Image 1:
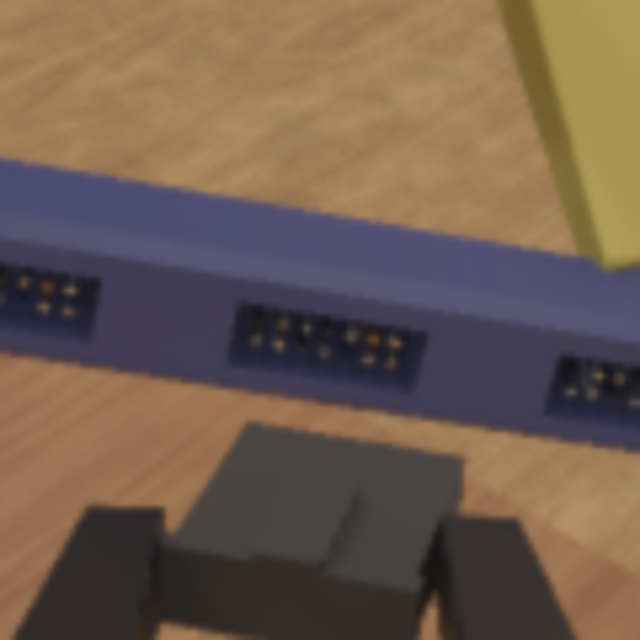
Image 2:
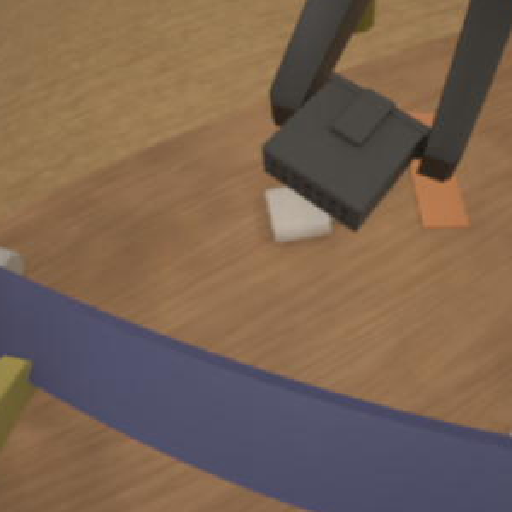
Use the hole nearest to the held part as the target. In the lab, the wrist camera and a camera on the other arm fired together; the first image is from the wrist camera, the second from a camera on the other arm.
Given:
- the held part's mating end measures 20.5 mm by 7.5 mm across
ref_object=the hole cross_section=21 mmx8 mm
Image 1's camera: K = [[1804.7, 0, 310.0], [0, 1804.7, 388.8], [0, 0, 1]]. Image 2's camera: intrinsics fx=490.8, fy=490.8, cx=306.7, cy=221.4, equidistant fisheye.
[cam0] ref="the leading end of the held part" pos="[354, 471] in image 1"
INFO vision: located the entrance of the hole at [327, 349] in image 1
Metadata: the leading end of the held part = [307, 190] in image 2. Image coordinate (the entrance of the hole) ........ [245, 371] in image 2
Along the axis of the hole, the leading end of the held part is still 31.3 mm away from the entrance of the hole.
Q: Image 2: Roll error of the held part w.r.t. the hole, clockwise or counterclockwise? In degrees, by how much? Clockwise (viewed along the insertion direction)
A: counterclockwise, 10°
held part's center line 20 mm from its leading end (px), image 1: [291, 592]
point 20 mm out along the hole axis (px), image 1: [336, 446]
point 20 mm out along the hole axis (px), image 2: [290, 259]
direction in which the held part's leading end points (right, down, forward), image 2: [-0.61, 0.70, -0.38]
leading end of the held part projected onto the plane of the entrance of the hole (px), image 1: [336, 313]
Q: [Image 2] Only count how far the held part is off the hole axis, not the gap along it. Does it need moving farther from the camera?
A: Yes.
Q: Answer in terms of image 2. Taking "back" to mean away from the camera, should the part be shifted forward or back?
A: back
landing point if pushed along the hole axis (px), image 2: [237, 364]
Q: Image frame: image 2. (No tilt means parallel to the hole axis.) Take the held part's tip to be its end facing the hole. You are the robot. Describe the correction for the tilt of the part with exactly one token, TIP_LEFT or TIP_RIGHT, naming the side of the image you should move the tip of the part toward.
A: TIP_RIGHT
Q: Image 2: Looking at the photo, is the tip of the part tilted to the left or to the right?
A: To the left.
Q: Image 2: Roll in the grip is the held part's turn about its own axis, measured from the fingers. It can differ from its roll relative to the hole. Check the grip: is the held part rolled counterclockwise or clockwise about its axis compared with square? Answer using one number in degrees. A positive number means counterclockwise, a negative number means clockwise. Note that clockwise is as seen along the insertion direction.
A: 0
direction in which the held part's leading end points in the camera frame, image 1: [0.28, -0.46, 0.84]
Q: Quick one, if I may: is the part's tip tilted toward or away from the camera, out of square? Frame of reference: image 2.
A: Away
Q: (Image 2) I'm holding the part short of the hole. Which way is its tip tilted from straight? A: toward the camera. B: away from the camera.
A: B
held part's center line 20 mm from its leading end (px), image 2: [372, 119]
